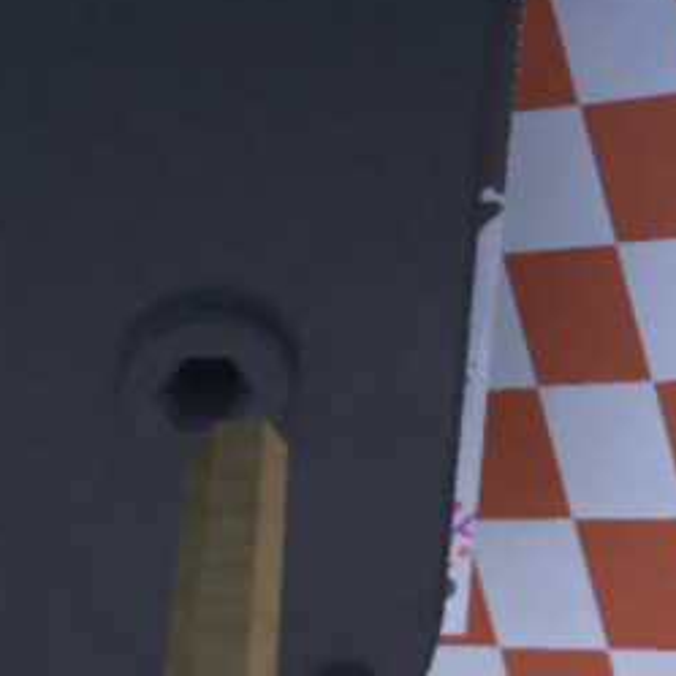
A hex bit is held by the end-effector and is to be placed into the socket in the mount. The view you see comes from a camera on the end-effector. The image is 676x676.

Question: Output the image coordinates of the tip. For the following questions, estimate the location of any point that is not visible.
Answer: x=239, y=446
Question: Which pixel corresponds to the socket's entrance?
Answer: x=205, y=393
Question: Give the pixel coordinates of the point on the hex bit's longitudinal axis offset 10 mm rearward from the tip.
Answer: x=224, y=634
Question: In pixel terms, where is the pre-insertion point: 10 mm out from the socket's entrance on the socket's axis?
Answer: x=167, y=517
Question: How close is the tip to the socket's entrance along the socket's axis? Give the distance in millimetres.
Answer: 17.7 mm
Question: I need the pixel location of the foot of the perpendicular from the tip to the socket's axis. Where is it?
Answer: x=131, y=631
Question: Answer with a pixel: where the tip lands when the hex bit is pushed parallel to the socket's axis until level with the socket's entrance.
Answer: x=295, y=236
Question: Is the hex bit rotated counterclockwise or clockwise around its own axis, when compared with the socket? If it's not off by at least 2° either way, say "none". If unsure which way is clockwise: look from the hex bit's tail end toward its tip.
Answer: none
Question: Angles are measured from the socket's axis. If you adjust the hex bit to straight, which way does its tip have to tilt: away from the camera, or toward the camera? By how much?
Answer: Away from the camera, 7 degrees
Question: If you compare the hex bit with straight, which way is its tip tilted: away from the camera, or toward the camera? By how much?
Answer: Toward the camera, 7 degrees
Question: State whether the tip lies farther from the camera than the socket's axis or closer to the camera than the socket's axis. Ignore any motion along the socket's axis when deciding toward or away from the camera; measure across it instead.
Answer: closer
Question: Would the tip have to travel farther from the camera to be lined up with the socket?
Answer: yes
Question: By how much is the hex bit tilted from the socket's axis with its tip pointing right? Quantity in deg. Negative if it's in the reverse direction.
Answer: -8
